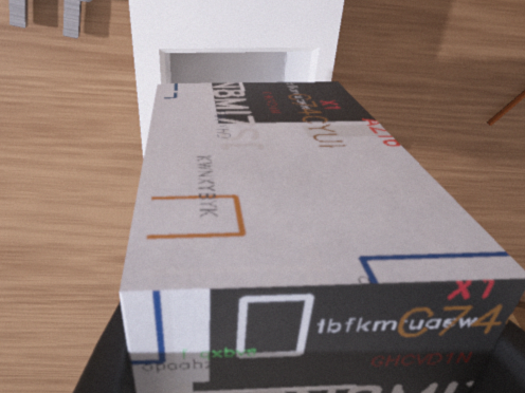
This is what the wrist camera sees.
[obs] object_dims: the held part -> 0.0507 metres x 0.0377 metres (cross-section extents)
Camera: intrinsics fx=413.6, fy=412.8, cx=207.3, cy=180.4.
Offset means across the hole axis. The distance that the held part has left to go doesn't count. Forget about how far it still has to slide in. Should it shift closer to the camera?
No

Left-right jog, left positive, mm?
-0.7 mm
